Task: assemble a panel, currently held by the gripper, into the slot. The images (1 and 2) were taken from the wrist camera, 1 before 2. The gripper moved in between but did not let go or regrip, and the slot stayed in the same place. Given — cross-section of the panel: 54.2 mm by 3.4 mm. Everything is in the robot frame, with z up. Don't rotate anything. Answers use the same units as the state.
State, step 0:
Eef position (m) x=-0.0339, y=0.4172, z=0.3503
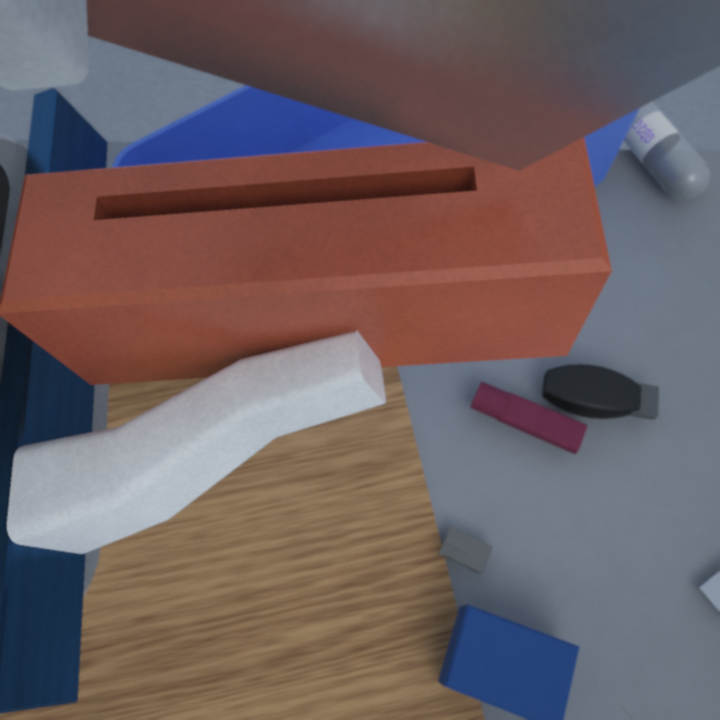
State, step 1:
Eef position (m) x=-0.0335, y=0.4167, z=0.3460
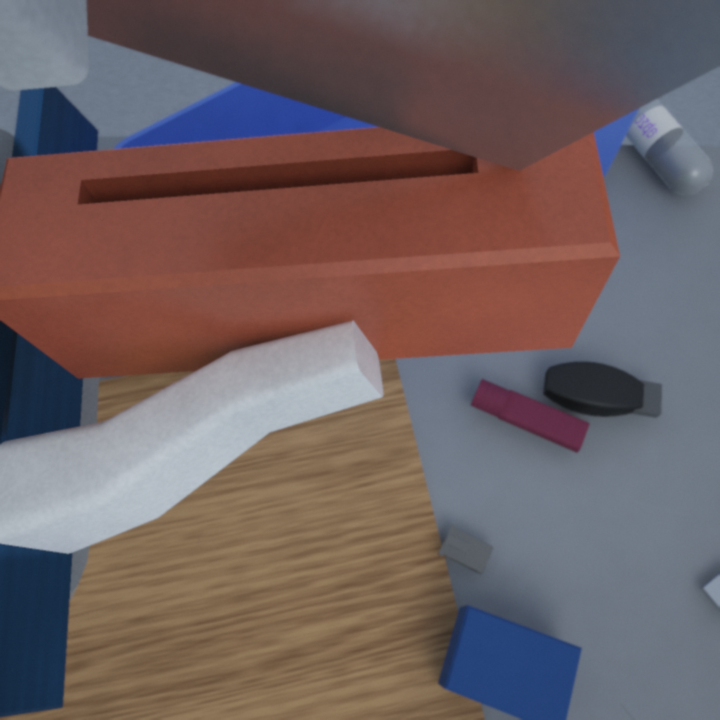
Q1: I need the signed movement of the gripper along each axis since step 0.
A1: x=0.0004, y=-0.0005, z=-0.0043
